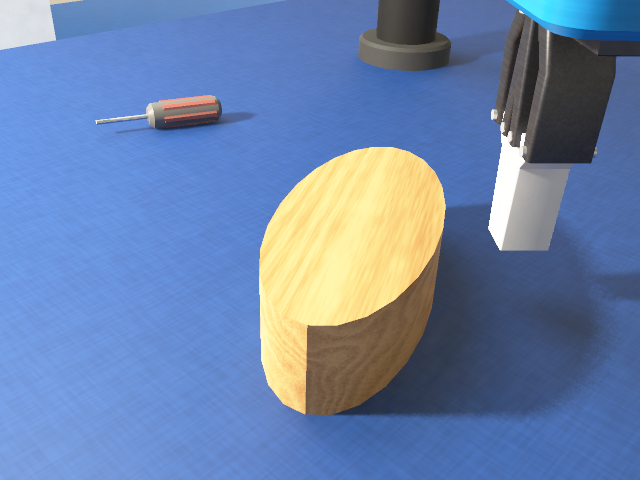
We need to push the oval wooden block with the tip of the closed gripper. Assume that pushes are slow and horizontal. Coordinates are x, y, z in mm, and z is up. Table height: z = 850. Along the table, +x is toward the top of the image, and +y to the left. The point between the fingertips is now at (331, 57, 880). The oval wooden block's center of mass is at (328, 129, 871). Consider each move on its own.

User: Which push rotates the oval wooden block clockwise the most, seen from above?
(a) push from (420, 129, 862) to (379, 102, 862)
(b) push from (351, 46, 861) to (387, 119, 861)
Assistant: (a)

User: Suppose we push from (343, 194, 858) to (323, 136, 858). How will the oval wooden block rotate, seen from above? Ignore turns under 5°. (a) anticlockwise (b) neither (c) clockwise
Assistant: a

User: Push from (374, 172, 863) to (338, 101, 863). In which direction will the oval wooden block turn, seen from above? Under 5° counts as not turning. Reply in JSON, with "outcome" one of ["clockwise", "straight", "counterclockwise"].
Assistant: {"outcome": "clockwise"}

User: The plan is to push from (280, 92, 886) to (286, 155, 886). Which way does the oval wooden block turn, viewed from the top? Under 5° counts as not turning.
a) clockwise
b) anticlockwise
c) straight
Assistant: a

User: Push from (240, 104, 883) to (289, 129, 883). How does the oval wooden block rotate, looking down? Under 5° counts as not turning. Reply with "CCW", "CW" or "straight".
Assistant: CW
